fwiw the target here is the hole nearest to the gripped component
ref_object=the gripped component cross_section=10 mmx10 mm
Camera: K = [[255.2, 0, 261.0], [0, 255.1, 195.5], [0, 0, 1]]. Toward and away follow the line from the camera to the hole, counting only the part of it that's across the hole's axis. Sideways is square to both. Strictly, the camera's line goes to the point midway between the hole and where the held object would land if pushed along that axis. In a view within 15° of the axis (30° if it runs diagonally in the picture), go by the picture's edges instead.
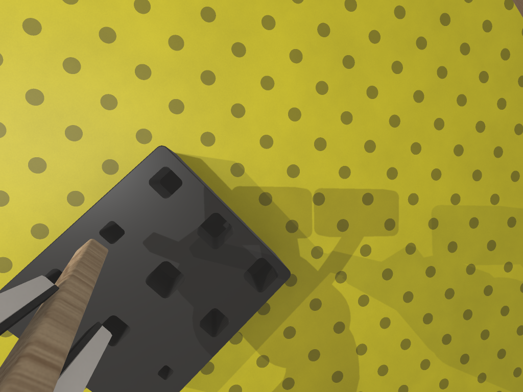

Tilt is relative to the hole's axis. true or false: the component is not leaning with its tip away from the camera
false
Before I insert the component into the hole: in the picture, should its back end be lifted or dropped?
Lifted
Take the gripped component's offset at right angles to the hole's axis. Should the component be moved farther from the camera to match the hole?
Yes
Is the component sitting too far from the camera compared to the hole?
No
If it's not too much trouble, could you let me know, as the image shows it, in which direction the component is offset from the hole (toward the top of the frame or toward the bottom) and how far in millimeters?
Toward the bottom of the frame, 3.7 mm
